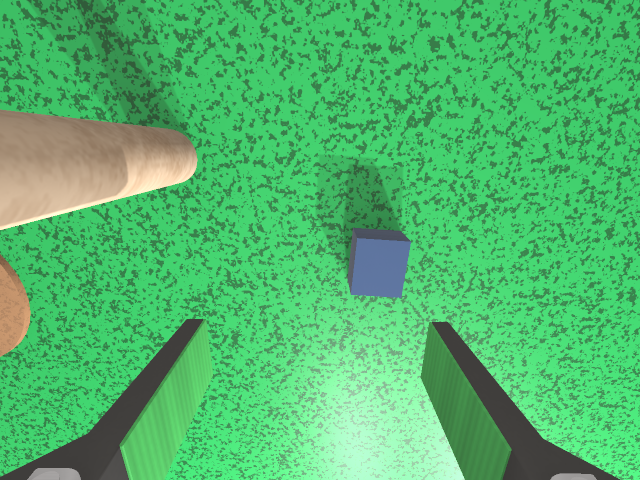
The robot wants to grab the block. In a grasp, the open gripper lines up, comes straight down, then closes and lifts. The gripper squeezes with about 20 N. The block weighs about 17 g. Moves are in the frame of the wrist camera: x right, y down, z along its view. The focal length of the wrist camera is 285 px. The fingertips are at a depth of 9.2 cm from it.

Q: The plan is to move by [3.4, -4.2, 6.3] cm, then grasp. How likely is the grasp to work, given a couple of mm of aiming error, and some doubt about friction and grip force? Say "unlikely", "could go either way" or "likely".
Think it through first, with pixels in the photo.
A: Open fingertips: [318, 226] and [445, 228]
Their height above the table: 1.2 cm
Way in: clear.
The fingers overlap it by 0.8 cm from their tips.
Width at the pads: 2.7 cm
Once gripped, the pads press on it head-on.
Weight: about 17 g
Center of mass: [376, 261], 1.5 cm horizontally from the middle of where it's gripped
The pads can hold that.
Answer: likely

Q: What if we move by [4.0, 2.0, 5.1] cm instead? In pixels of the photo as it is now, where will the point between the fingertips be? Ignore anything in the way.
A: [398, 351]

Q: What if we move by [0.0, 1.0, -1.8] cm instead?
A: [316, 416]

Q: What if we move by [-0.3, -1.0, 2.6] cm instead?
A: [310, 300]

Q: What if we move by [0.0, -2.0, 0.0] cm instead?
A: [317, 286]
